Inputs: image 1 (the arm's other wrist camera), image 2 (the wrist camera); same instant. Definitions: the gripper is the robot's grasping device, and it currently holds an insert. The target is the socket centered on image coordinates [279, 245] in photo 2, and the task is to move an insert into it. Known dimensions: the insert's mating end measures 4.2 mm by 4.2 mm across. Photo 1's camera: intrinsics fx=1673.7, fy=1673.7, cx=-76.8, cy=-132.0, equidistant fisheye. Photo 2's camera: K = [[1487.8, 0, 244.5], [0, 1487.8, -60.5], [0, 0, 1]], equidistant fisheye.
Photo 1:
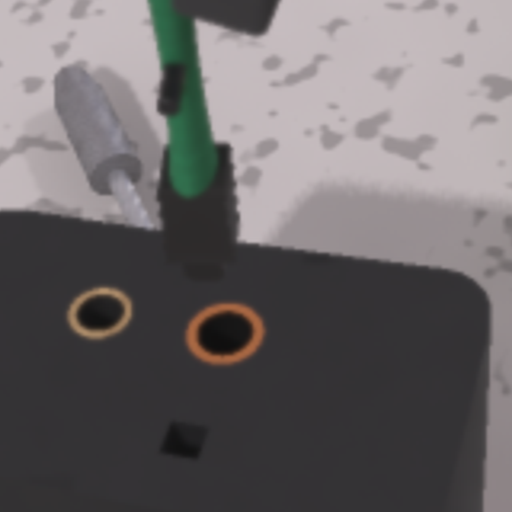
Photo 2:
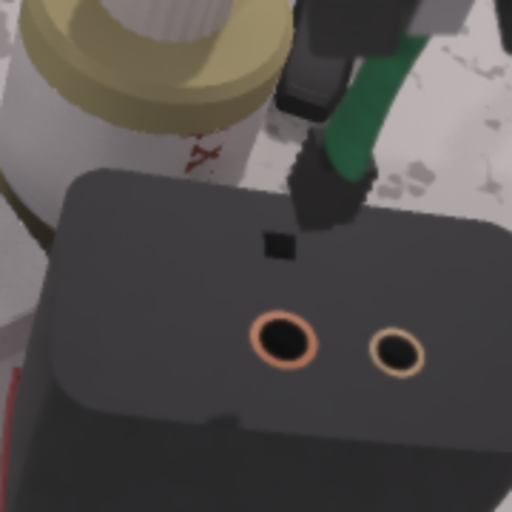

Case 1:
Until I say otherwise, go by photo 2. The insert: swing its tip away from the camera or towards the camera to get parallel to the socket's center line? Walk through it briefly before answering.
Tip at (308, 223)
30 mm back along its center line: (382, 71)
If it were straight, that would be at (381, 59)
The difference has a component of 9.9 px towards the camera
At about 6.0 px/mm, that's 9.9 / 6.0 = 1.6 mm
Its top leans asin(1.6 / 30) = 3° that way, so its tip points away from the camera
Answer: Towards

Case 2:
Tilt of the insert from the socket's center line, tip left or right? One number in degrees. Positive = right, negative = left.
-1

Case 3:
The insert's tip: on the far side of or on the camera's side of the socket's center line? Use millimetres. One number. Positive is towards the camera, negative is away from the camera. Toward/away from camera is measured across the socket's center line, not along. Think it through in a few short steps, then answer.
Photo 2: tip at (308, 223), socket at (279, 245)
Photo 1: tip at (207, 272), socket at (184, 440)
Let g be the gap along the axis, d the offset away from photo 2's camera, and s the offset to the right in photo 2
s ≈ 2.2 mm
In photo 2 it looks 4.0 mm out along the axis: 0.65 g + 0.76 d - 0.01 s = 4.0
In photo 1 it looks 17.3 mm out along the axis: 0.58 g - 0.55 d + 0.6 s = 17.3
Solving: g = 18.0 mm, d = -10.1 mm
Answer: 10.1

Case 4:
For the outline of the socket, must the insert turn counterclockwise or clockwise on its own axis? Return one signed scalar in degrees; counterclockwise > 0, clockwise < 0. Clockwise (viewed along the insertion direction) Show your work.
Across its tip, its midline runs from (298, 223) to (318, 222)
Matched to the socket, that would run from (298, 221) to (318, 224)
So it's rolled about 12° counterclockwise
Answer: -12
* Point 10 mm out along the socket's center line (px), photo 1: (174, 387)
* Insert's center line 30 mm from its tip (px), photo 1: (179, 56)
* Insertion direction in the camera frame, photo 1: [0.22, 0.81, 0.55]
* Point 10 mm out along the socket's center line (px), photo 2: (299, 201)
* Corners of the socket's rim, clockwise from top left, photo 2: (263, 230), (295, 235), (296, 261), (264, 256)
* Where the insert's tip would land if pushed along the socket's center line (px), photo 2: (271, 304)
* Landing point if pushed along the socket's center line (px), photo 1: (223, 372)
